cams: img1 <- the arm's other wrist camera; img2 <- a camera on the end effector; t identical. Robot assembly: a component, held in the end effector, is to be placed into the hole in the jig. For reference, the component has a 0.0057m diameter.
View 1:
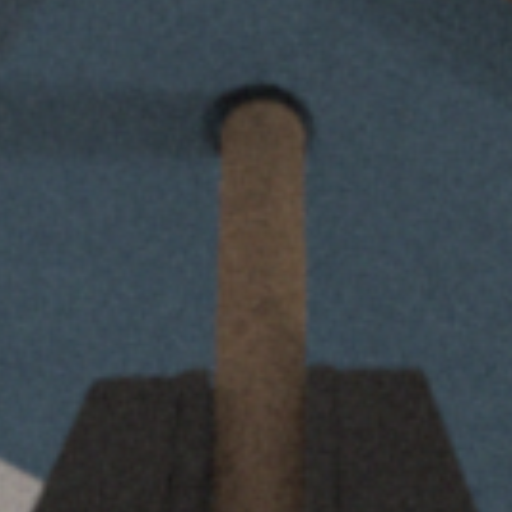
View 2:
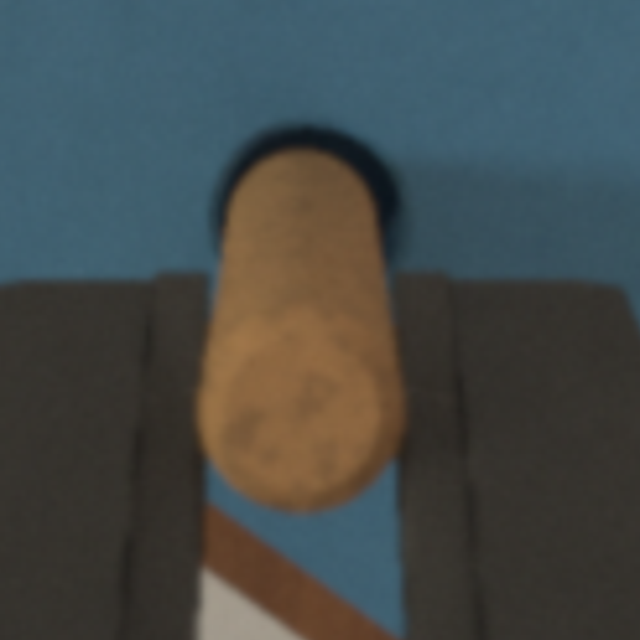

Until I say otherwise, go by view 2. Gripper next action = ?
It's lined up and straight, so slide it straight in.
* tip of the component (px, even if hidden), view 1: (262, 130)
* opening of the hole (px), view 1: (257, 130)
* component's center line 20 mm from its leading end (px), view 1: (261, 303)
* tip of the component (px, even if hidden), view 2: (301, 222)
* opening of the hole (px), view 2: (310, 219)
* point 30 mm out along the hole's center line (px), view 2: (311, 328)
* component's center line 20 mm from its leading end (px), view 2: (301, 290)
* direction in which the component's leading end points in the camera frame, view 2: [0.00, 0.12, 0.99]
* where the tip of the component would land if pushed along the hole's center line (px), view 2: (301, 222)
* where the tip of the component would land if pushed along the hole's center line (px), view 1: (262, 128)
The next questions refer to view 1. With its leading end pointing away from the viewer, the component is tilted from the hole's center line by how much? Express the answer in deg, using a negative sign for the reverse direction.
0
